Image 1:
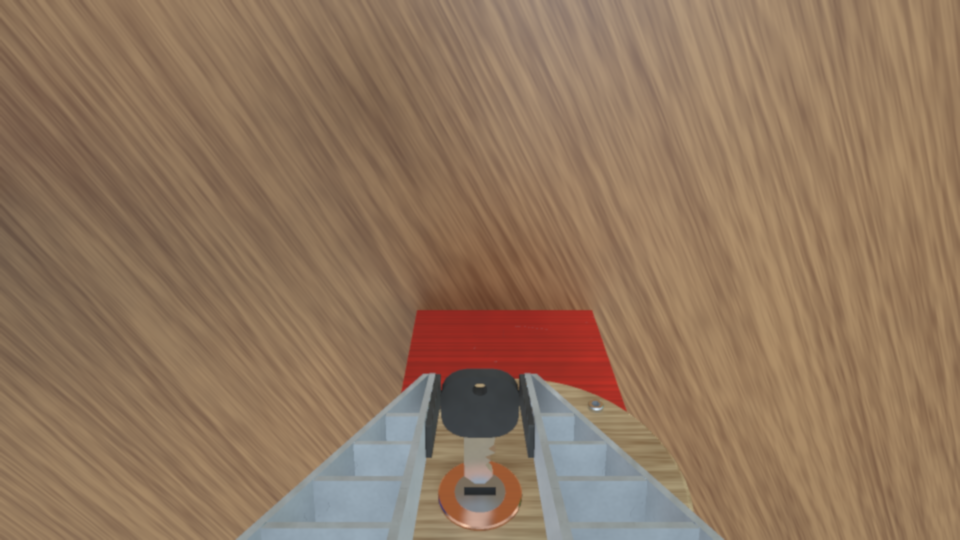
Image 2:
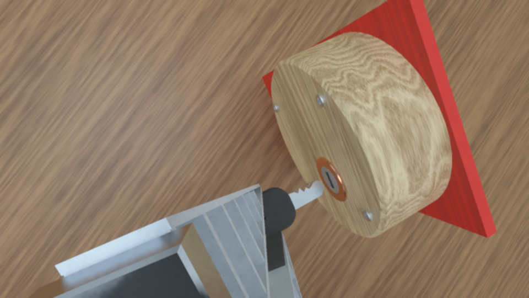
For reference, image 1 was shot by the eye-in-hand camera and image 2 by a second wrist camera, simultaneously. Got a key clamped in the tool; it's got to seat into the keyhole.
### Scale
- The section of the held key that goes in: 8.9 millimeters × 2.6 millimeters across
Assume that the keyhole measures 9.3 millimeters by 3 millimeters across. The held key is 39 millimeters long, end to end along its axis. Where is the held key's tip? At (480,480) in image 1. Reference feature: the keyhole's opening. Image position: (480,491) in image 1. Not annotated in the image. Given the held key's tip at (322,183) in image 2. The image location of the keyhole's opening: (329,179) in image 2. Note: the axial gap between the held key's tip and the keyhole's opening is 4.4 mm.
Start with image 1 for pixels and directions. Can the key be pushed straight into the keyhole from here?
Yes. It's lined up and straight, so guide it straight in.
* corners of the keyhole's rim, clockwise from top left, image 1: (464,487), (495,487), (496,495), (463,495)
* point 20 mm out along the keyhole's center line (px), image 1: (480,440)
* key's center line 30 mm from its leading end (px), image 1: (479,399)
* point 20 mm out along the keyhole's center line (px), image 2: (295,198)
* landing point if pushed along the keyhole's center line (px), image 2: (329,179)
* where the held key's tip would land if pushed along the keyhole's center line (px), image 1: (480,490)

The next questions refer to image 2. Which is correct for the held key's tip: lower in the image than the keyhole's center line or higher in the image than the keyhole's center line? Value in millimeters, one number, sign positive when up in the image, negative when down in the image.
+0.1
